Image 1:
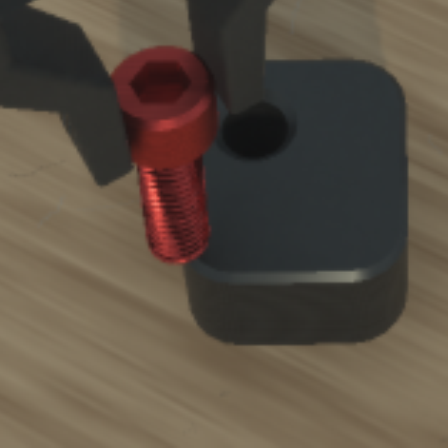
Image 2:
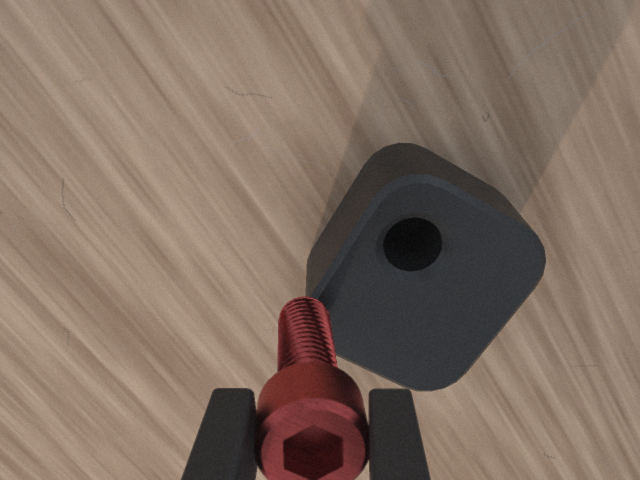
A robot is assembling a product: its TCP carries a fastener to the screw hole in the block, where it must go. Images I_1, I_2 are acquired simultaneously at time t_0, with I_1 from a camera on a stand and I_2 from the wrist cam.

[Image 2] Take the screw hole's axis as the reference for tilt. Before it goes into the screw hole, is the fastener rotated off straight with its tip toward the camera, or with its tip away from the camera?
It's rotated with its tip away from the camera.
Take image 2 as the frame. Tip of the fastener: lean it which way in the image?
Right
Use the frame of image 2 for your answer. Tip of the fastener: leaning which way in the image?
Left
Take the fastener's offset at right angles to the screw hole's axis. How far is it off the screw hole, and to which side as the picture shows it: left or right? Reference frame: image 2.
26.4 mm to the left
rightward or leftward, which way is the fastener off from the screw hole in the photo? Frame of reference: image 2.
leftward
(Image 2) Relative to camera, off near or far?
Far
